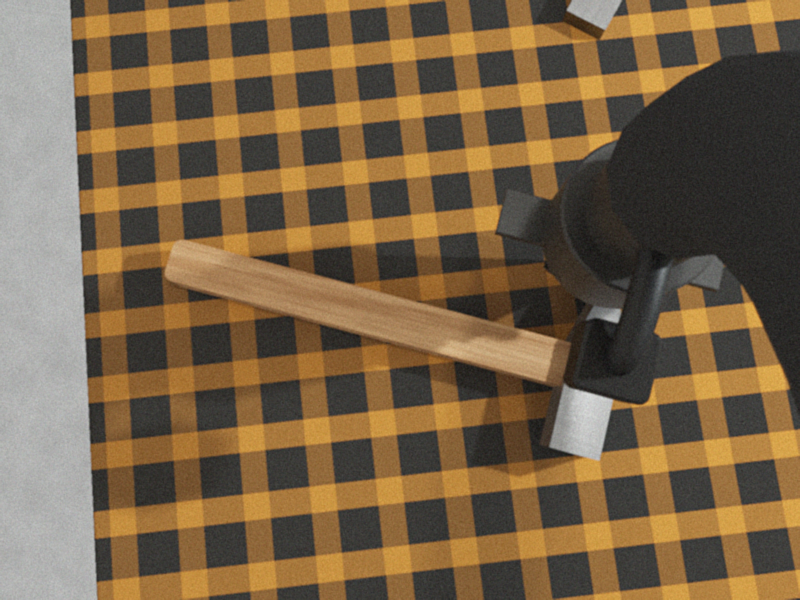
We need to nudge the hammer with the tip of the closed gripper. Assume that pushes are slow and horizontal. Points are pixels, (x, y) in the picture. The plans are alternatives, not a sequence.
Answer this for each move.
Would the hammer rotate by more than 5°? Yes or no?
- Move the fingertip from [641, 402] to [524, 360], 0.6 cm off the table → No
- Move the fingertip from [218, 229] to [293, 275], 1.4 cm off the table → No
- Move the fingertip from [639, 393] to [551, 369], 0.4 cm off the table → No
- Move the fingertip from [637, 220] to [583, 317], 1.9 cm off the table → No
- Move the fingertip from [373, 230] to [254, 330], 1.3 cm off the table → Yes
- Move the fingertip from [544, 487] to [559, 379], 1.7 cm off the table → No
